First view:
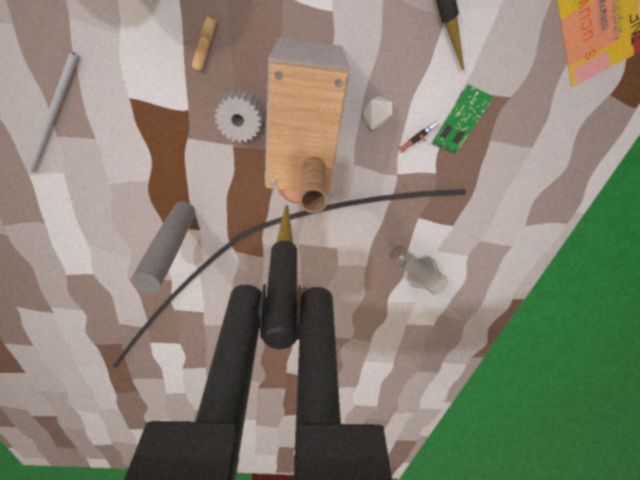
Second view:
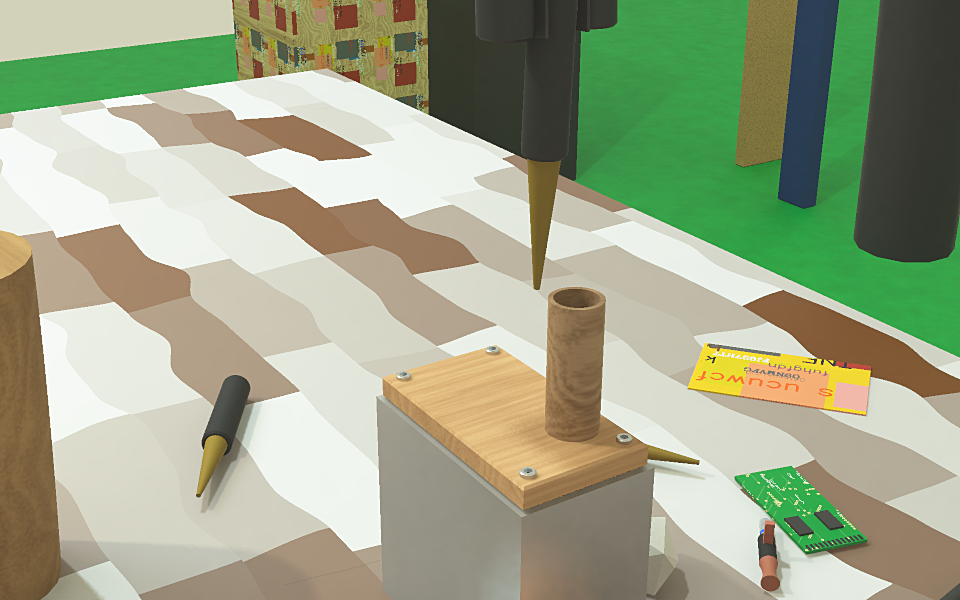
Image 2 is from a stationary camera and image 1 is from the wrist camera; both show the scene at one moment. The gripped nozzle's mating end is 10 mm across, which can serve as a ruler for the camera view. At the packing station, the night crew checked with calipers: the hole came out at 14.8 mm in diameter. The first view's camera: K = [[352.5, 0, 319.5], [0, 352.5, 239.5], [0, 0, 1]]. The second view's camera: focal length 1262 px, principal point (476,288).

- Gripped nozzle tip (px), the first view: (286,206)
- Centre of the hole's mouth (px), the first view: (313,200)
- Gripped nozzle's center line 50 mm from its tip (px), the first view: (283,260)
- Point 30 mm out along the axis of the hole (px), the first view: (313,228)
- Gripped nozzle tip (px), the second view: (536,288)
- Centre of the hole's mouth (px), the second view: (576,298)
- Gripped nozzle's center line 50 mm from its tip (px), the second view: (545,127)
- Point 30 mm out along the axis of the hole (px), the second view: (580,207)
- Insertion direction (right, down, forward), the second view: [0.00, 0.92, 0.40]
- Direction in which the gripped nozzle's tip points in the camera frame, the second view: [-0.03, 0.92, 0.39]
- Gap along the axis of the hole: 7.5 mm
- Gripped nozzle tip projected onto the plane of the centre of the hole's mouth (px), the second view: (536,311)
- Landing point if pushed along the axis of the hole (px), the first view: (287,199)
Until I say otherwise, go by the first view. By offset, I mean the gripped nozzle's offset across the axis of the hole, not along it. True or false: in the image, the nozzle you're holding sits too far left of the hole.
True
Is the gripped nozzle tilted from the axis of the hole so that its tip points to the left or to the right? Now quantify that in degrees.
Left, 2°
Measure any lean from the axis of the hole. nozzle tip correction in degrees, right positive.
2
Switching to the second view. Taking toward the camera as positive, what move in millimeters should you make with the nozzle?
-10.7 mm
